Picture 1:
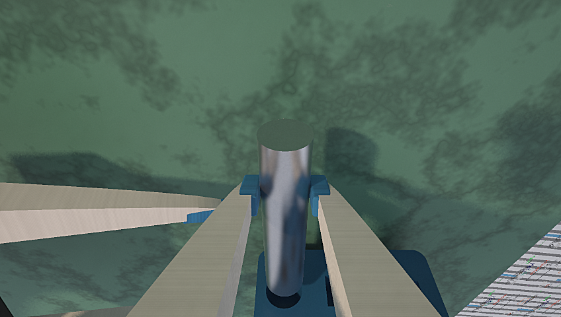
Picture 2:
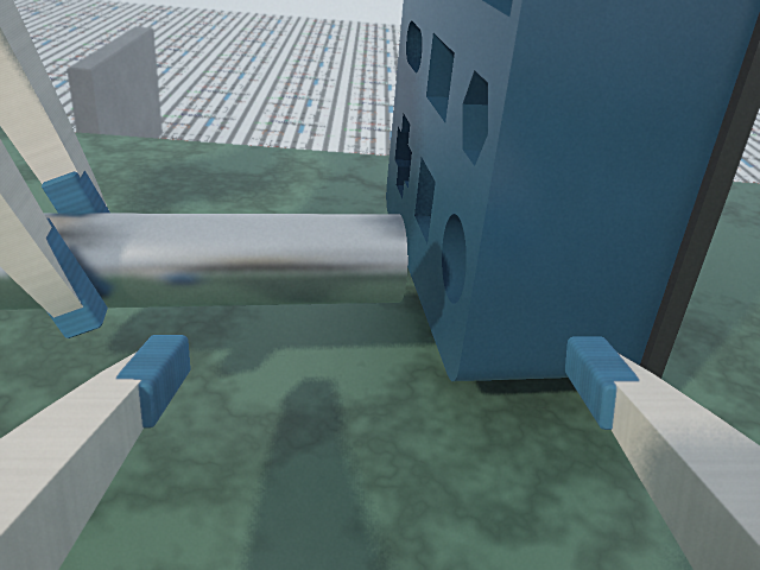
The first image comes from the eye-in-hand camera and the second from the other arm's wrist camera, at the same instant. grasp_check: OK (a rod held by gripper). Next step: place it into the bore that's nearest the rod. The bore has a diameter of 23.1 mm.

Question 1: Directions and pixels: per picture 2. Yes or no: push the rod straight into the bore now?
Yes. It's lined up and straight, so push it straight in.

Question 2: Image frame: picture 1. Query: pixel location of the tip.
(284, 278)

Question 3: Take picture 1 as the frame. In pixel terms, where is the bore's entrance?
(284, 290)

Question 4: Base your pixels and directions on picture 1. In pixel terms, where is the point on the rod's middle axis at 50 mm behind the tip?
(284, 226)

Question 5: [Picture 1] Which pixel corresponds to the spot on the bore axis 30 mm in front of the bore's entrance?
(284, 264)

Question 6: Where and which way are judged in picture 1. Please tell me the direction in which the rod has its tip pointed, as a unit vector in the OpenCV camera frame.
[-0.01, 0.78, 0.62]

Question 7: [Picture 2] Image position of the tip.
(398, 258)

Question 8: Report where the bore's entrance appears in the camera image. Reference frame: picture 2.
(453, 258)

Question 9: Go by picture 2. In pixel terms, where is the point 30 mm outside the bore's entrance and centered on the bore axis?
(337, 259)

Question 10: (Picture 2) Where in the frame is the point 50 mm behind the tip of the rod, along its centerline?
(196, 260)

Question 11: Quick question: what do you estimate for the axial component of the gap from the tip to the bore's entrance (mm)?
14.3 mm

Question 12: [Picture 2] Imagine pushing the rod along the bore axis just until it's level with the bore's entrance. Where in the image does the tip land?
(453, 258)

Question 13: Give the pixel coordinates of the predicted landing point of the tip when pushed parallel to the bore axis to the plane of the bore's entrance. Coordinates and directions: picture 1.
(284, 290)
